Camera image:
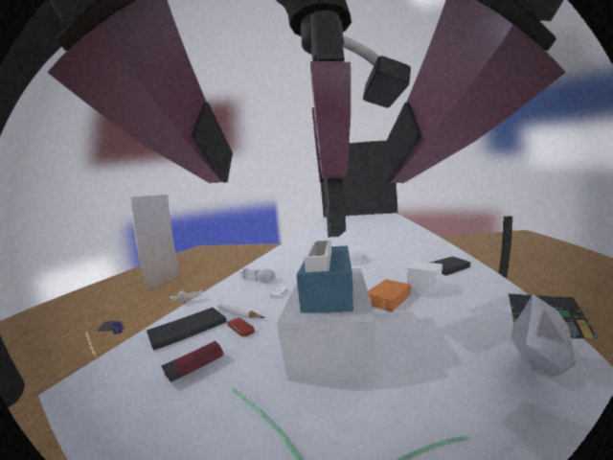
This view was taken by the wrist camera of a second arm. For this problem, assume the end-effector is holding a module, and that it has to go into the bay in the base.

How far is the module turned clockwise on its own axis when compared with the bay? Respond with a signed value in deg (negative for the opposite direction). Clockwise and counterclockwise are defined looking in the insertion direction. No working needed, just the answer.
-6

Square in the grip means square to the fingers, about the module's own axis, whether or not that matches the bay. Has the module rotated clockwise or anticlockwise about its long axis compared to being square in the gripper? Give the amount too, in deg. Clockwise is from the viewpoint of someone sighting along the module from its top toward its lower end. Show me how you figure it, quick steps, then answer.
Across its lower end, its midline runs from (329, 235) to (341, 234)
Square in the fingers, that would run from (329, 235) to (341, 234)
So it's rolled about 0°
Answer: 0°

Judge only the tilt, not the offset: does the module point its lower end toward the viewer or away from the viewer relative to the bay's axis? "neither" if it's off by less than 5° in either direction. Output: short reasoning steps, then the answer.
If it were straight, the module would be seen about 80° from end-on
It's seen about 95° from end-on
Its top leans 95 - 80 = 15° away from the viewer, so its lower end points toward the viewer
Answer: toward
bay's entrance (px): (319, 247)
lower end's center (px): (335, 234)
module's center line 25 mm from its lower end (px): (333, 206)
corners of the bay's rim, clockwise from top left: (315, 241), (328, 240), (324, 255), (307, 256)
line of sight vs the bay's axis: 77°
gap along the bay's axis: 9.4 mm
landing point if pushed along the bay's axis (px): (336, 245)
